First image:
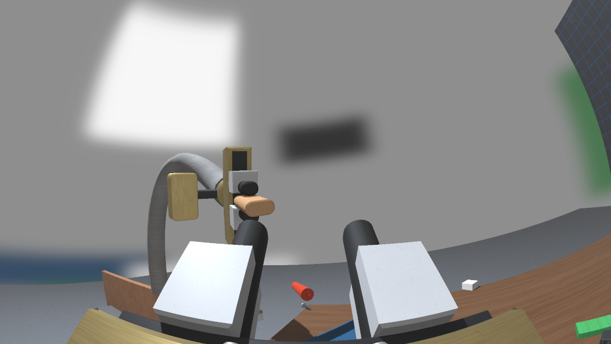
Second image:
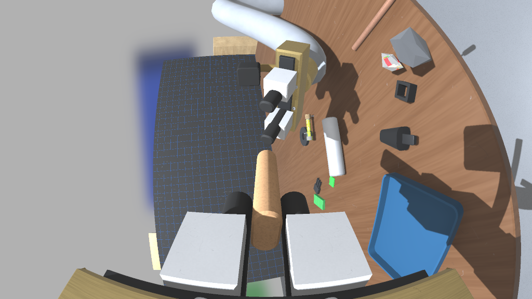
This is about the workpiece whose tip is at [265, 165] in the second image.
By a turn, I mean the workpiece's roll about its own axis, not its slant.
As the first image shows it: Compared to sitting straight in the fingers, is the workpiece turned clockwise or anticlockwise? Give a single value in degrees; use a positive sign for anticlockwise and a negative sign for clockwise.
5

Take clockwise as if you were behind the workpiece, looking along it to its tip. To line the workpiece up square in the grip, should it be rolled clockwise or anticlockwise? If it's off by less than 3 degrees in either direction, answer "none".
anticlockwise
